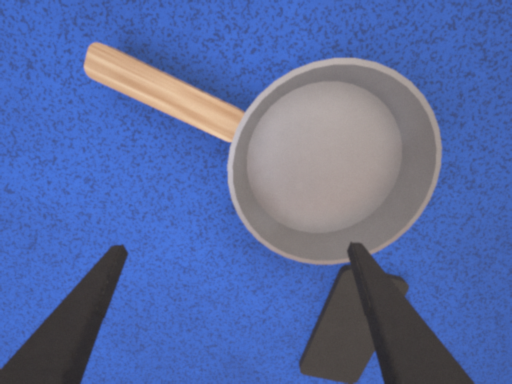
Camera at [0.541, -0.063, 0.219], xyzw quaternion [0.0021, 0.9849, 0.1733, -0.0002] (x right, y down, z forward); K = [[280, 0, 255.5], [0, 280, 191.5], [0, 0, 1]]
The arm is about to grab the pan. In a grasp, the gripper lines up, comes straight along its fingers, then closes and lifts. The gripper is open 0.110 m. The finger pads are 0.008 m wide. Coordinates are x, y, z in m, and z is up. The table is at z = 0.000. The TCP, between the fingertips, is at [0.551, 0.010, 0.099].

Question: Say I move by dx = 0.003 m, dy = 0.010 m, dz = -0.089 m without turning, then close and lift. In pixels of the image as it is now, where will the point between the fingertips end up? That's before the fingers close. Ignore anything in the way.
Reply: [241, 199]

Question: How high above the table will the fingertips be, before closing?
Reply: 0.010 m

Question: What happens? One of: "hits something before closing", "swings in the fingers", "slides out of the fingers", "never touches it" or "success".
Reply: swings in the fingers

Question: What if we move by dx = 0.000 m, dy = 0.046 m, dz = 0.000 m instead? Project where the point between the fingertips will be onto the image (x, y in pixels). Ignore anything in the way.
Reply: [239, 320]

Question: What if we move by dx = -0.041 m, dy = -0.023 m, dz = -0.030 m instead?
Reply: [312, 183]

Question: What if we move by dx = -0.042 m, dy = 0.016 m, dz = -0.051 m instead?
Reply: [303, 227]
